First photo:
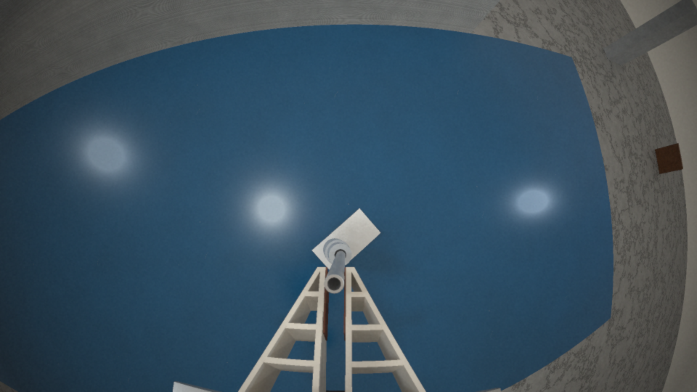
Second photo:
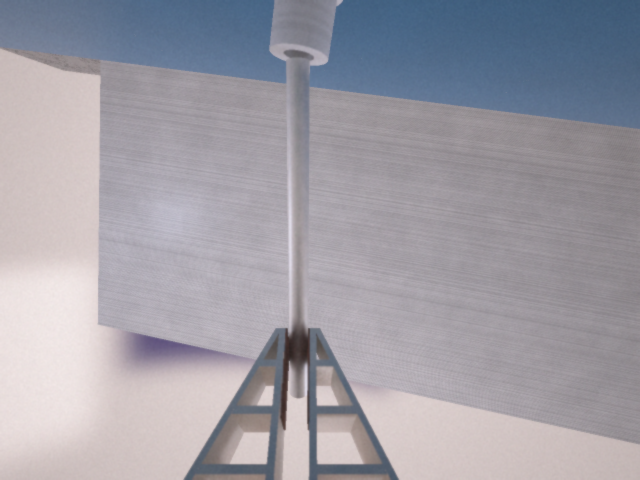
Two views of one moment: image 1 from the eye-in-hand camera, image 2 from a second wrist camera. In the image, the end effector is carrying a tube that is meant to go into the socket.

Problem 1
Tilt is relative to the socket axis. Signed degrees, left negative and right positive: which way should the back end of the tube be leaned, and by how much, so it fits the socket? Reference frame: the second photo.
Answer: -8°
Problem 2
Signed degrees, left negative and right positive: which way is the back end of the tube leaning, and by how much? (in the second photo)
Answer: +8°
